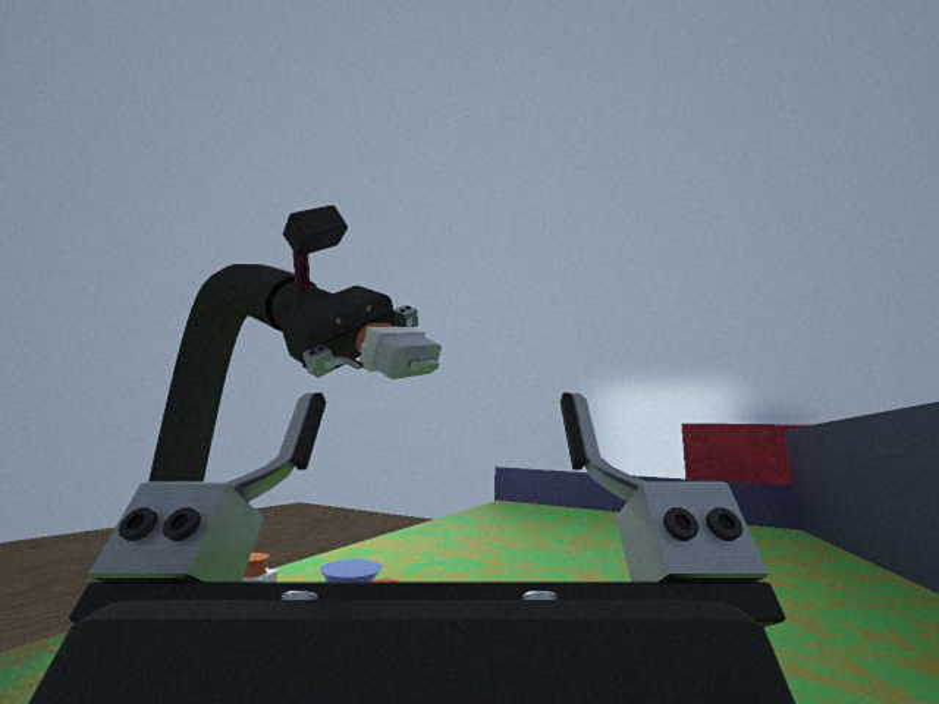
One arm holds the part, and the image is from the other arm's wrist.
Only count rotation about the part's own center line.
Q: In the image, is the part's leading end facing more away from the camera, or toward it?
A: Toward
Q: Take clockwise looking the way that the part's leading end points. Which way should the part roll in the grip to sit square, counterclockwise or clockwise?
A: Clockwise
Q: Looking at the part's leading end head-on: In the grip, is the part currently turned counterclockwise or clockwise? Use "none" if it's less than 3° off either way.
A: Clockwise
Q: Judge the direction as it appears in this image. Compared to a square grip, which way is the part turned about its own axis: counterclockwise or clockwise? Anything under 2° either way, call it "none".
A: Clockwise
